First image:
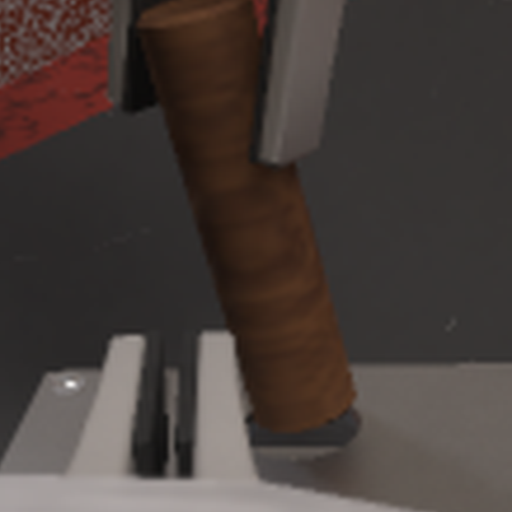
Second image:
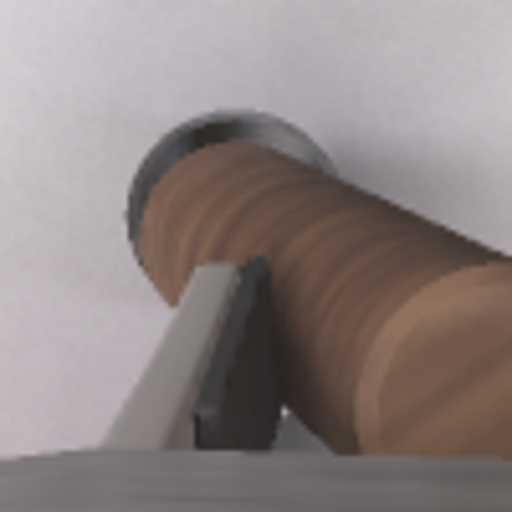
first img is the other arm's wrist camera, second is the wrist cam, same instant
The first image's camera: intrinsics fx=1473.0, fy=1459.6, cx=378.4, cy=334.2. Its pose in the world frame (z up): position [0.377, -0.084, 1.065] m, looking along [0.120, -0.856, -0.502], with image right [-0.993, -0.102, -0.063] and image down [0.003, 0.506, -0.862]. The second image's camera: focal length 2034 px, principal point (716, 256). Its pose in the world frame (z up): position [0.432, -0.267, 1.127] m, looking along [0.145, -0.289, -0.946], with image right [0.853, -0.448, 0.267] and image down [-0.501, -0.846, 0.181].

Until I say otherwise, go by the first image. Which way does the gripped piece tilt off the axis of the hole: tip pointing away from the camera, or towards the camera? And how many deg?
Towards, 6.6 deg
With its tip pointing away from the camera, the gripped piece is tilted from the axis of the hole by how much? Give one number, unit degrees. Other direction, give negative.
-6.6
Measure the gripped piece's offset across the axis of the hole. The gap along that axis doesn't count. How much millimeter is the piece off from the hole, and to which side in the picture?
1.3 mm to the right
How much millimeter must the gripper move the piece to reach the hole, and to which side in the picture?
1.3 mm to the left
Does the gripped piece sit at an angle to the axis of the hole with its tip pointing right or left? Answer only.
Right
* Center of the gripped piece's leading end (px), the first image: (306, 409)
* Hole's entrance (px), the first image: (300, 425)
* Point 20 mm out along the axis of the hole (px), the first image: (290, 330)
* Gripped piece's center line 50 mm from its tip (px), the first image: (233, 151)
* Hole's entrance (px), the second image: (238, 216)
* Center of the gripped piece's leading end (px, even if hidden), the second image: (234, 234)
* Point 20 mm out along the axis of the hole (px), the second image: (247, 251)
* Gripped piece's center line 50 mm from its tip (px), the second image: (384, 332)
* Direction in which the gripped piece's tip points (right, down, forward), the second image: [-0.44, -0.16, 0.88]
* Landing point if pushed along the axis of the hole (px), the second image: (233, 229)
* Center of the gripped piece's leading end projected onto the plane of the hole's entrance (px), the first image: (307, 422)
